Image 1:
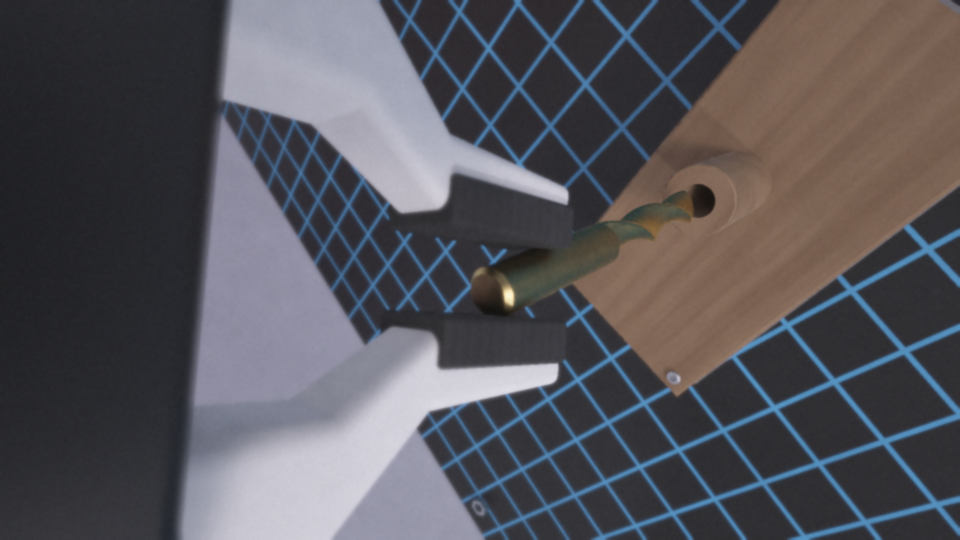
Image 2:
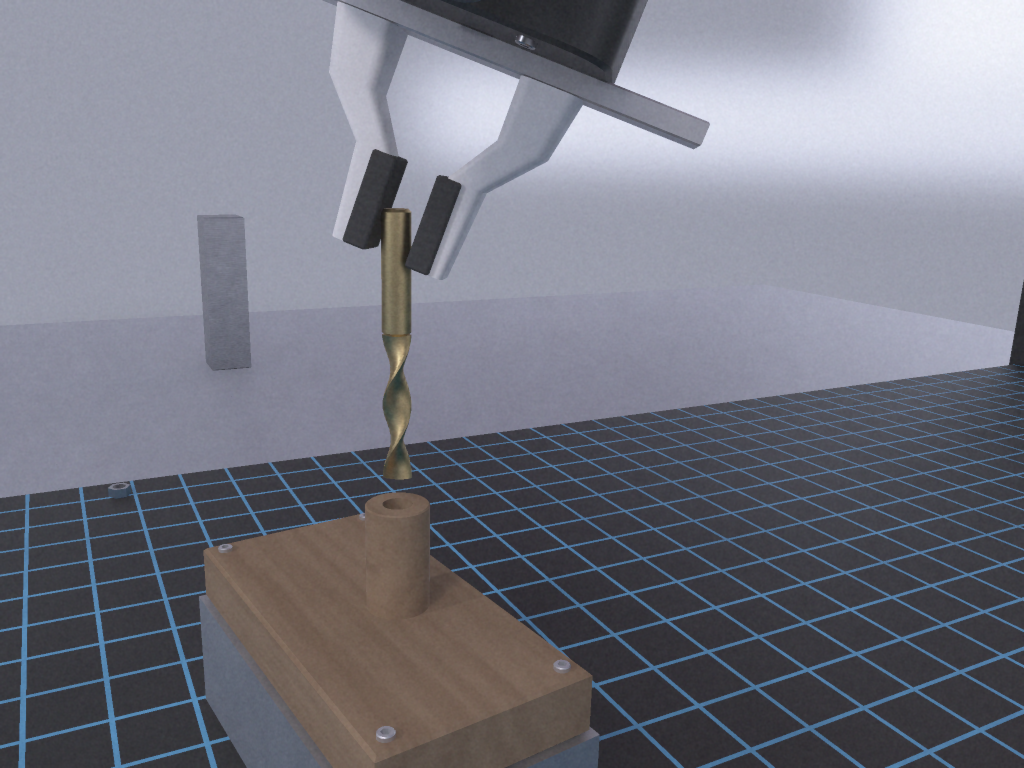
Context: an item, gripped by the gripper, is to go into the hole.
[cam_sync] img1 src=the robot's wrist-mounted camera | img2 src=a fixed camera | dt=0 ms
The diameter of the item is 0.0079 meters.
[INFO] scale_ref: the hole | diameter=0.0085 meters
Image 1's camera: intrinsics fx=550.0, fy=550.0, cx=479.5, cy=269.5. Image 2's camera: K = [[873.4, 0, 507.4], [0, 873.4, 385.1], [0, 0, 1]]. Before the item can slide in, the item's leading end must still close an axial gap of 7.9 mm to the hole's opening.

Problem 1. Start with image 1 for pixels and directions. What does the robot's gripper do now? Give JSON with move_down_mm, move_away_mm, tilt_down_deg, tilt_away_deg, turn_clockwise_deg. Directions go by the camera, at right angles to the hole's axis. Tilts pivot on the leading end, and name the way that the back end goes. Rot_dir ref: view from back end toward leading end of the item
{"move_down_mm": 0.0, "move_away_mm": 0.0, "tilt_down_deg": 0, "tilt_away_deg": 0, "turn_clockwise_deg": 0}
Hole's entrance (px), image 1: [697, 200]
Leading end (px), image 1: [685, 206]
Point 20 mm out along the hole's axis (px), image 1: [664, 215]
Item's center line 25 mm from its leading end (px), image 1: [638, 227]
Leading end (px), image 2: [397, 477]
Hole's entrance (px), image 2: [397, 503]
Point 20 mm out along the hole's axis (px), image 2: [397, 435]
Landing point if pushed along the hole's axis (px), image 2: [397, 503]
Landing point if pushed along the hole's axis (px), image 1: [697, 201]

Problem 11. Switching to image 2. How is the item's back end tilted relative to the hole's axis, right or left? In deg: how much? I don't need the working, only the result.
0°

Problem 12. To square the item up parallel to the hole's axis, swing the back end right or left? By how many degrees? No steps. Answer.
0°
